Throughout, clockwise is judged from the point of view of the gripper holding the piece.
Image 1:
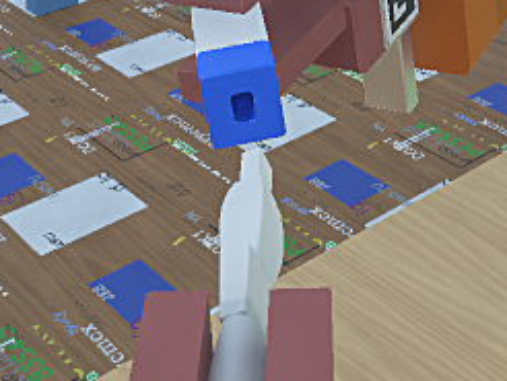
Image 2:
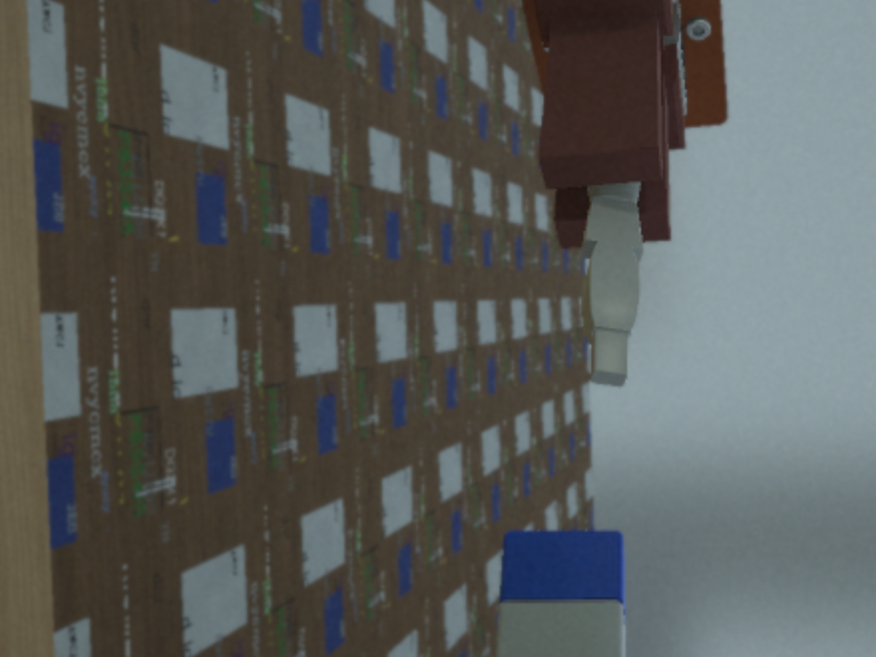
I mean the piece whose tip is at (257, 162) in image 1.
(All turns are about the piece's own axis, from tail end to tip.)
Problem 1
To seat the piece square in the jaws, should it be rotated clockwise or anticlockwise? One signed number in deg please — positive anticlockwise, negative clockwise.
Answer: -19
